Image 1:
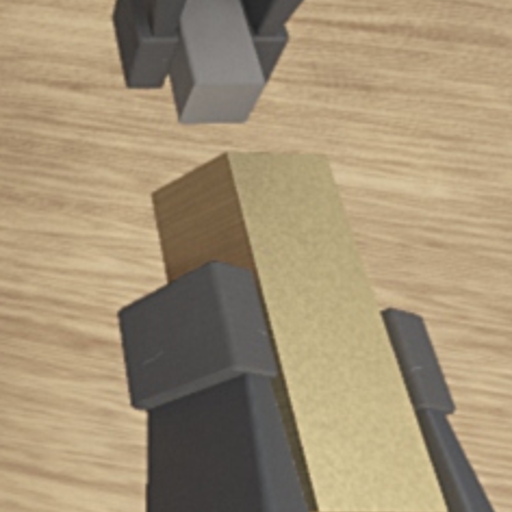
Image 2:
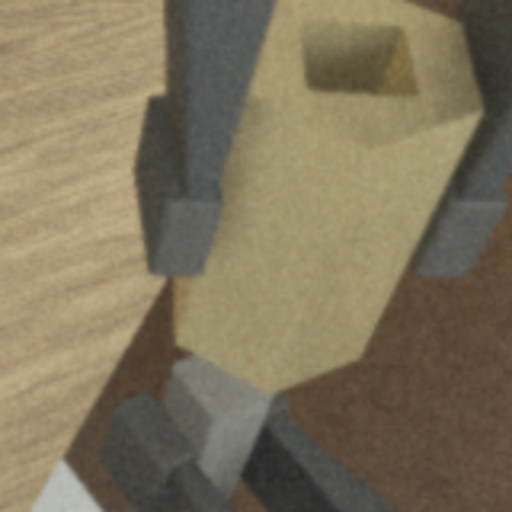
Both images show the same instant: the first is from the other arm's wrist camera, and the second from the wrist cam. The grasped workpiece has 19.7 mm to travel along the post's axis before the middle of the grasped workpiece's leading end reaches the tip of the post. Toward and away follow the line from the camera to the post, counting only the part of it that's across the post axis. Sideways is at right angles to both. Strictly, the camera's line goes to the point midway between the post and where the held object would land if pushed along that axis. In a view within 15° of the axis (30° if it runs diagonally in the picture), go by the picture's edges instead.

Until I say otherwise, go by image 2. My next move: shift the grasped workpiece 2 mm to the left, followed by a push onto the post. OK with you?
No. Turn the grasped workpiece 35° anticlockwise, as seen from its back end. Then make that move, and guide it straight on.
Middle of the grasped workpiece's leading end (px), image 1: [242, 194]
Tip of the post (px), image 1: [220, 104]
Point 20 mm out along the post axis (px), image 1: [246, 201]
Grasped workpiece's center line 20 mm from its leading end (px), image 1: [272, 310]
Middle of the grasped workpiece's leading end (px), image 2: [262, 311]
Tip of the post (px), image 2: [223, 378]
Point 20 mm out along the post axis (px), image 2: [249, 304]
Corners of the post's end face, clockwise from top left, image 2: [170, 366], [230, 336], [278, 390], [216, 422]
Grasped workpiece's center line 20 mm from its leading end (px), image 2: [295, 223]
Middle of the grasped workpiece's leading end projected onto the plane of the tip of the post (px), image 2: [236, 383]
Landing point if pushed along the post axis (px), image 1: [217, 98]
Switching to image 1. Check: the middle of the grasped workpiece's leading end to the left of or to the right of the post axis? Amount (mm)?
0 mm
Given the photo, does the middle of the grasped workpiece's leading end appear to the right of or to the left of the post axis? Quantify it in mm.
0 mm
